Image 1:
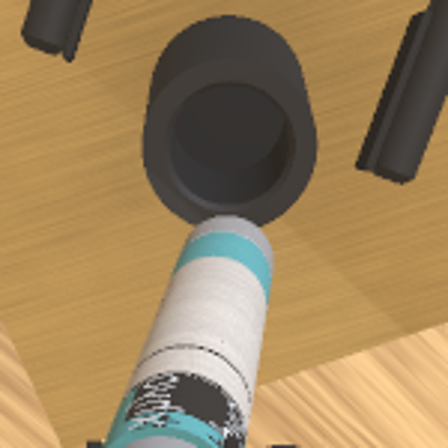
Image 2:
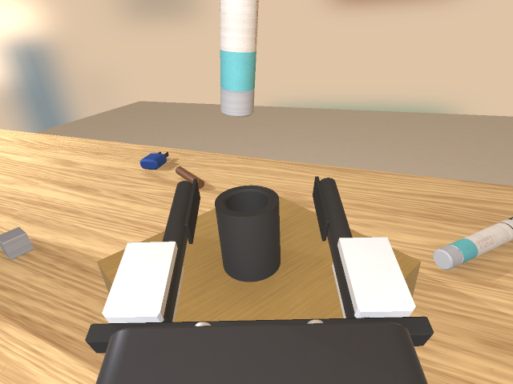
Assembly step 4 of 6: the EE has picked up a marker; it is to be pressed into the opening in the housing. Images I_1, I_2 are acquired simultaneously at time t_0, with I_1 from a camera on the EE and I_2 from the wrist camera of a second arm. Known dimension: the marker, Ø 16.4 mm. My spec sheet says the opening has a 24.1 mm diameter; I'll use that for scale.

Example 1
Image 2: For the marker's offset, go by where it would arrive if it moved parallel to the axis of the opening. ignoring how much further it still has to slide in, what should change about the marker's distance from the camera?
make it closer

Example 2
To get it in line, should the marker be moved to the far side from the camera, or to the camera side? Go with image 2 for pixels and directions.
To the camera side, 7 mm.

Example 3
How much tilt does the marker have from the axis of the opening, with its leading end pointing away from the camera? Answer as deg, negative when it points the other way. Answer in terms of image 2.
+4

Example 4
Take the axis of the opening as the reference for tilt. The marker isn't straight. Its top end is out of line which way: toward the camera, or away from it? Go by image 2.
toward

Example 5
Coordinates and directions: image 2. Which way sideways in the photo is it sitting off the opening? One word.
left

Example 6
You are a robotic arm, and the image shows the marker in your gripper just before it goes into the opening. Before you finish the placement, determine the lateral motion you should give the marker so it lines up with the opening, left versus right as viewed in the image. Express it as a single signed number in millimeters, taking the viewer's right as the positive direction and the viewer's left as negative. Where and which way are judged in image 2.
+1 mm

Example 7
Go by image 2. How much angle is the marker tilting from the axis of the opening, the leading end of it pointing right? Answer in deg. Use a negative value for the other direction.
-6

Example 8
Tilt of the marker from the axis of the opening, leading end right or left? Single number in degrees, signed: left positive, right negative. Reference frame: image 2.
+6
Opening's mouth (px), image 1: x=229, y=148
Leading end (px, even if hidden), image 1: x=227, y=261
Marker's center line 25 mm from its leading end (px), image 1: x=216, y=300
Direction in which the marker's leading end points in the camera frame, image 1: [0.11, -0.40, 0.91]
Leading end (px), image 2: x=237, y=112
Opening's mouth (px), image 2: x=246, y=199
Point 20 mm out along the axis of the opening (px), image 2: x=244, y=165
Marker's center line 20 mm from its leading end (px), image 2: x=237, y=70
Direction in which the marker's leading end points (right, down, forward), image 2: [-0.05, 0.86, 0.51]
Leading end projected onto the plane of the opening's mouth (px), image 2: x=244, y=193
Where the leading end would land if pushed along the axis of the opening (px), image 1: x=225, y=183

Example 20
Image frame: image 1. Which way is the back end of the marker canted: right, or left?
It's canted left.
